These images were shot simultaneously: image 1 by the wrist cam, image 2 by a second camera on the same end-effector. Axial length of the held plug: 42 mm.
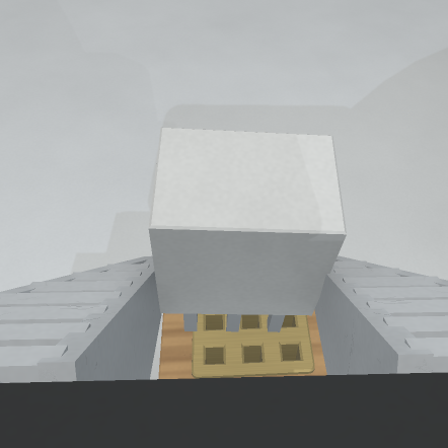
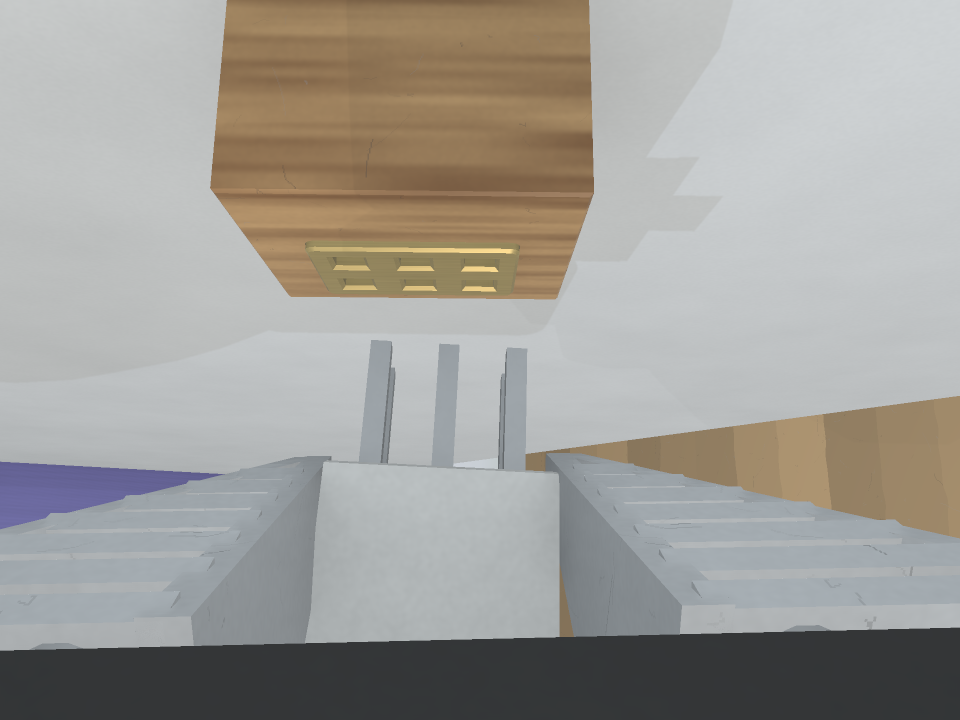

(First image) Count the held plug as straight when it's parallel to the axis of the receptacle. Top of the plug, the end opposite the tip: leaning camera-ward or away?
Camera-ward
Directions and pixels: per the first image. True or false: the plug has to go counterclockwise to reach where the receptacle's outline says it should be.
True.
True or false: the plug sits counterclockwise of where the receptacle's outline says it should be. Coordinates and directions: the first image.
False.
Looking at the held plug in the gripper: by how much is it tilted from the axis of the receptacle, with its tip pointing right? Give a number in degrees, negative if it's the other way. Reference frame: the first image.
-2.8
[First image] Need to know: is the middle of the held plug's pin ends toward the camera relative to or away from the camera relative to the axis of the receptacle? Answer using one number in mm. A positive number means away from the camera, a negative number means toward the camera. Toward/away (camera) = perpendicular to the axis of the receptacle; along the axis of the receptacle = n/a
-1
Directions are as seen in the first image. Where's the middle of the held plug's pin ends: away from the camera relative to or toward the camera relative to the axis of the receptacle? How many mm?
Toward, 1 mm
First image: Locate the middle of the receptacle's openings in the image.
(251, 335)
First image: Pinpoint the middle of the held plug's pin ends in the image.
(232, 306)
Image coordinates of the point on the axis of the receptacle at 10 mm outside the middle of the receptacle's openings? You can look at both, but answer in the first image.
(253, 308)
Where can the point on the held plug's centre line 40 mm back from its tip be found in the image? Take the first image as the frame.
(247, 186)
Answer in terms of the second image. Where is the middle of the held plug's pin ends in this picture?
(448, 361)
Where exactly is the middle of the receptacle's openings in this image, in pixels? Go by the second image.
(416, 275)
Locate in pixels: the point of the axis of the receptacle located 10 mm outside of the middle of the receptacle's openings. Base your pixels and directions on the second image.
(414, 351)
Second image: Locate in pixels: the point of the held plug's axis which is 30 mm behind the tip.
(433, 614)
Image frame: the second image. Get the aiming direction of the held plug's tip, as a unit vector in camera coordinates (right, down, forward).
[0.04, -0.91, 0.40]
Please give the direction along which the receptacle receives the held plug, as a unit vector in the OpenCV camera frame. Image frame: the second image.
[0.01, -0.97, 0.22]
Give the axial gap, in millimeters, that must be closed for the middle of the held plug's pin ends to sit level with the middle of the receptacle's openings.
11 mm
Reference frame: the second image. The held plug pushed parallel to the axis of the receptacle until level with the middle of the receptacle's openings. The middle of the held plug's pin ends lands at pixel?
(450, 275)
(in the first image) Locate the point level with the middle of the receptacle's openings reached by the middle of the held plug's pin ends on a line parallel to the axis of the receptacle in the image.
(231, 337)
